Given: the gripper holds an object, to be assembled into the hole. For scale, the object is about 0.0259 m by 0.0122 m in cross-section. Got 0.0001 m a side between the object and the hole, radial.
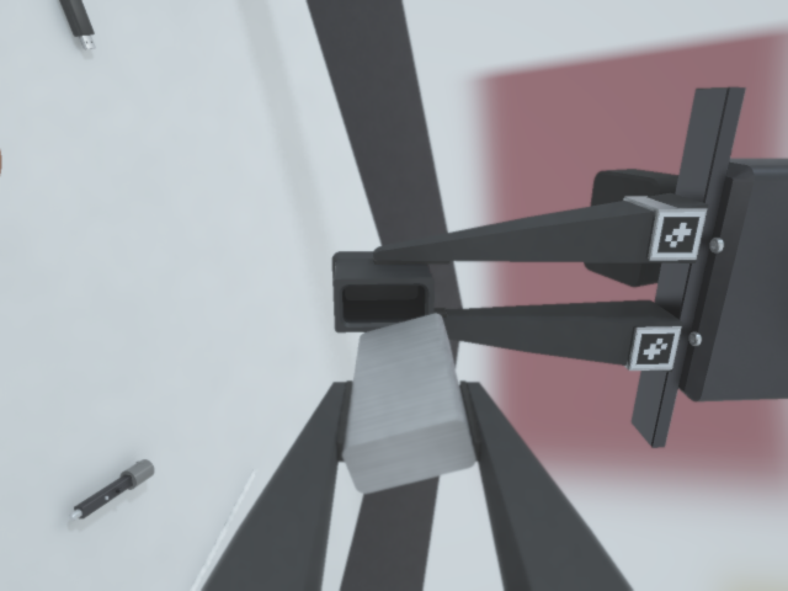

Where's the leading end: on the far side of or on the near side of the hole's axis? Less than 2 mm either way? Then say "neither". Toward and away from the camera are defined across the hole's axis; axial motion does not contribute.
Far side
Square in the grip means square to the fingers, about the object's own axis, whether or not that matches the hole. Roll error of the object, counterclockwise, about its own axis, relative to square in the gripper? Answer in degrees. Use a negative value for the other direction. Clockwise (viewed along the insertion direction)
17
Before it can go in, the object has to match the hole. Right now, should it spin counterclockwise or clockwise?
clockwise
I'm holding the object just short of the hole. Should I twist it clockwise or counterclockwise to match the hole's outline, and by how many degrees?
Clockwise, 17 degrees.
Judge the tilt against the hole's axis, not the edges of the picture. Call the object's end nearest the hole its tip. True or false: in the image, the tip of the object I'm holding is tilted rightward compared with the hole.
True
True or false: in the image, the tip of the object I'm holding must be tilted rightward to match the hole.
False
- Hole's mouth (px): [384, 305]
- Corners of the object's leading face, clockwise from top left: [357, 334], [440, 311], [450, 347], [369, 369]
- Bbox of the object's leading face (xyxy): [357, 311, 450, 369]
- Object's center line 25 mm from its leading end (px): [406, 383]
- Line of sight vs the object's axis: 26 degrees
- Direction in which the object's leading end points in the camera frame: [-0.01, -0.36, 0.93]
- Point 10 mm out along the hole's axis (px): [385, 318]
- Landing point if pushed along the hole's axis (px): [401, 326]
